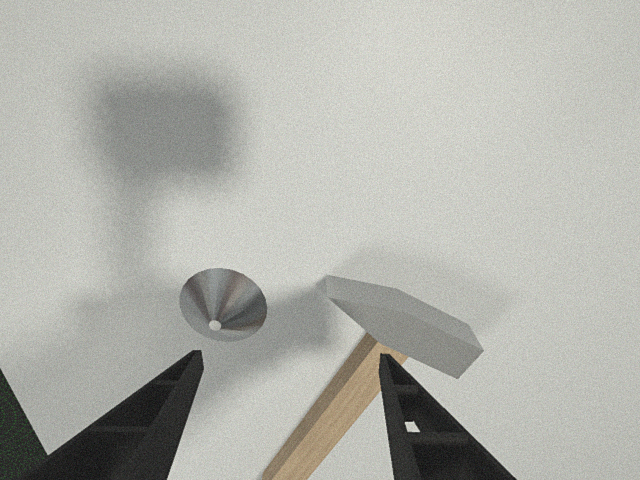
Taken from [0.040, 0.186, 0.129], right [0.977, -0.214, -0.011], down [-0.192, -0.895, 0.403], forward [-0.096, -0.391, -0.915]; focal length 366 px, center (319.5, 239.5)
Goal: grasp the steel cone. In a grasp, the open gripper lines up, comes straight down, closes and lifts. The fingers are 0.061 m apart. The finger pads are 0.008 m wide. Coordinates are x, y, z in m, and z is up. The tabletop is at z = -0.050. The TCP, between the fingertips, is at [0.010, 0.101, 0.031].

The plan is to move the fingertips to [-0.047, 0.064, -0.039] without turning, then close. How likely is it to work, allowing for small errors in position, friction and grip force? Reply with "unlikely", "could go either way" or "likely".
unlikely
